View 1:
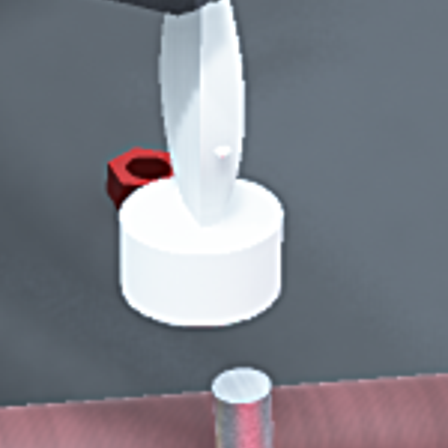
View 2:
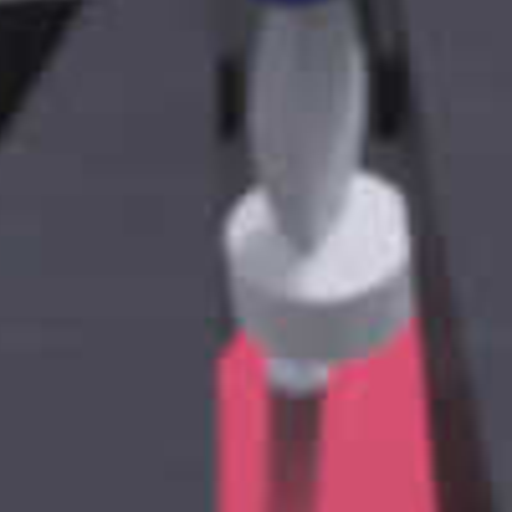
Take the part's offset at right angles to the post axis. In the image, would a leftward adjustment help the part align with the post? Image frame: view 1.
No
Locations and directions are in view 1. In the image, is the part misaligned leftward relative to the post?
Yes
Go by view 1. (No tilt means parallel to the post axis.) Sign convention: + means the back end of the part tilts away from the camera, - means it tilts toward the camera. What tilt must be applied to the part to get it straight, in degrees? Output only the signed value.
-4
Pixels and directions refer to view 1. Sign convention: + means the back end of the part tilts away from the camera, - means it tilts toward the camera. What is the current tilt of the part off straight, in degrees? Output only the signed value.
+4
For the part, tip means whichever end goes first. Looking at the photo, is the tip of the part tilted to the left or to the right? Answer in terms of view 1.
To the left.
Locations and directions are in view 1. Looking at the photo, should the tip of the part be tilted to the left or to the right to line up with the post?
To the right.
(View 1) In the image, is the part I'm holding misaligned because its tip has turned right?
No
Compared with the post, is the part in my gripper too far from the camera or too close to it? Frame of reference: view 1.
It's too far from the camera.
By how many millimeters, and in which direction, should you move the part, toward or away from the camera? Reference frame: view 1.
0.8 mm toward the camera
